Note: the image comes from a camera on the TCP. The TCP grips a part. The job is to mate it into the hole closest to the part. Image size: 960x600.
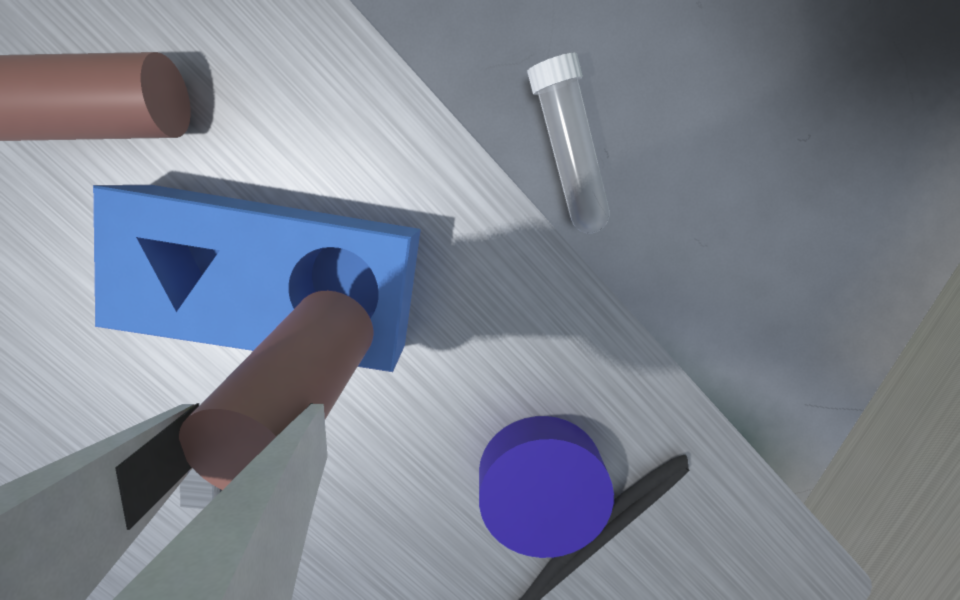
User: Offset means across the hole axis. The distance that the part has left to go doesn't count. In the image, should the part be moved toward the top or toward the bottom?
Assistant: Top

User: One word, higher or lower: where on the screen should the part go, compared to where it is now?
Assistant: higher

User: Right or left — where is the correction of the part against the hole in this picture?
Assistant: Left

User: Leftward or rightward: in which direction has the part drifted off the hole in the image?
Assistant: Rightward

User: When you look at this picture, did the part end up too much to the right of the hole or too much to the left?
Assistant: right

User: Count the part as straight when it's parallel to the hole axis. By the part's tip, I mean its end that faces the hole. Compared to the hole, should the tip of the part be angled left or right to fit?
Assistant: Left.

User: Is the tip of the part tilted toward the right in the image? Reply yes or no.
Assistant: yes

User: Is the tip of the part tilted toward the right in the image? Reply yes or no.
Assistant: yes

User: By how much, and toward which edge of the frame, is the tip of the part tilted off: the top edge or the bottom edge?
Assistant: 13° toward the top edge
